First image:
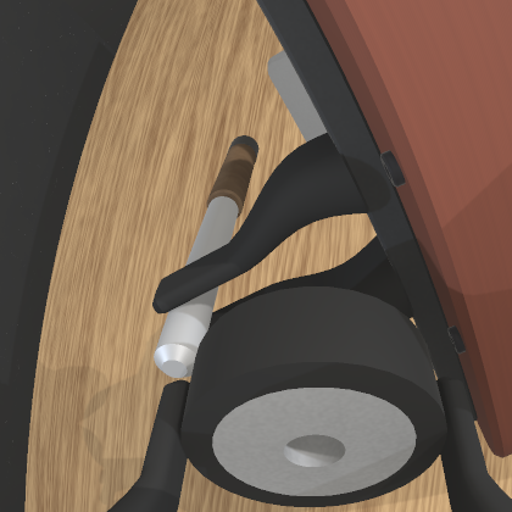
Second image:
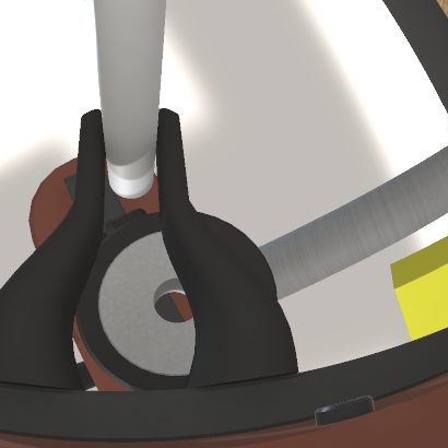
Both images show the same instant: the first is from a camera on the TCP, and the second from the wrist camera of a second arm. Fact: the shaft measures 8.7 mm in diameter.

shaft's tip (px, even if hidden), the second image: (131, 182)
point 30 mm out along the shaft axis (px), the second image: (132, 232)
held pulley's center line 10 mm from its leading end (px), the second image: (175, 308)
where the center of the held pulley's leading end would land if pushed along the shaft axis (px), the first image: (312, 358)
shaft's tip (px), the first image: (174, 369)
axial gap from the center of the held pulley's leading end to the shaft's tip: 4.0 mm
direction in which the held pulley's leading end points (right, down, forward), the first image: [0.01, -0.68, 0.73]
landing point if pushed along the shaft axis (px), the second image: (179, 296)
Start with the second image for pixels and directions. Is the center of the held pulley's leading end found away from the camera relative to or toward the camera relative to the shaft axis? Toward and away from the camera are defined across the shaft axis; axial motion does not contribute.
toward
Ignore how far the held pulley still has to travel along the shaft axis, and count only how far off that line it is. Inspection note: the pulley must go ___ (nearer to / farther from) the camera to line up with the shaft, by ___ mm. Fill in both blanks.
Farther from, 21.8 mm
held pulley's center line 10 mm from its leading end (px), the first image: (313, 426)
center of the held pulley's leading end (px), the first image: (312, 376)
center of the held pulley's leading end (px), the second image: (177, 300)
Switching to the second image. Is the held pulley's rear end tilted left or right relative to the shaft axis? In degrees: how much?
right, 2.3°
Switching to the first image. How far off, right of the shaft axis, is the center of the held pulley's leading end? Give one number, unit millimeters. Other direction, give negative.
23.5
